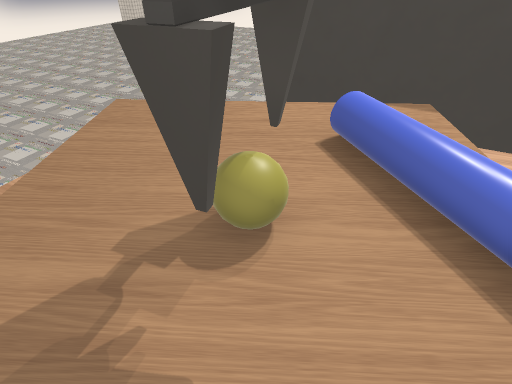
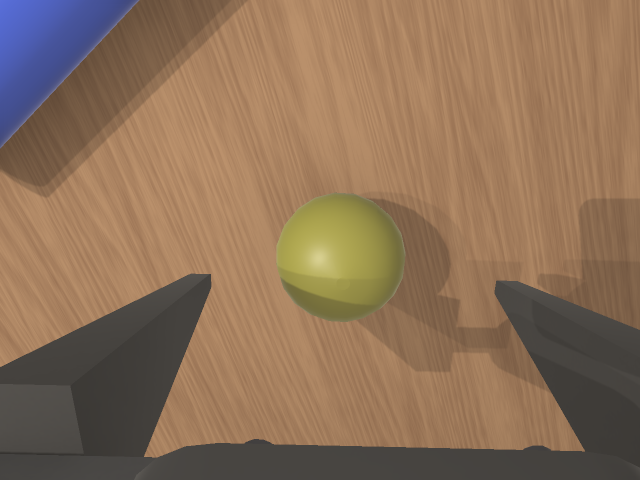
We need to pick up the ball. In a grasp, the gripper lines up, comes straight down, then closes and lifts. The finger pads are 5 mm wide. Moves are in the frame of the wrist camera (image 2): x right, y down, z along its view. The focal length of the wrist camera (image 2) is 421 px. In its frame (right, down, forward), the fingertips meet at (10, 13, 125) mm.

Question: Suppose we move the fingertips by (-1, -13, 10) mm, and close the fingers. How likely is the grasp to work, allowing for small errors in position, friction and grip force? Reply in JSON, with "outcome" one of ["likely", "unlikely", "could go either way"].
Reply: {"outcome": "could go either way"}

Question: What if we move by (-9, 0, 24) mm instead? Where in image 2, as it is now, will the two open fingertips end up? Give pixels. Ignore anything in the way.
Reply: (201, 273) and (440, 279)

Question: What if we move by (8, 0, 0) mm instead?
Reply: (238, 280) and (523, 287)

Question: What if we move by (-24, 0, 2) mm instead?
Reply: (132, 279) and (412, 285)

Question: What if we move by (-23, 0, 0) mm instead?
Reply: (132, 280) and (416, 286)

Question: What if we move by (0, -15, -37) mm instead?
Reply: (165, 225) and (569, 234)

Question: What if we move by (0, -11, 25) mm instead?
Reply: (229, 242) and (466, 247)

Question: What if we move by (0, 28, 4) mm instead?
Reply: (214, 371) and (489, 377)

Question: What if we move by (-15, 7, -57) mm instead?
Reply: (25, 356) and (552, 368)
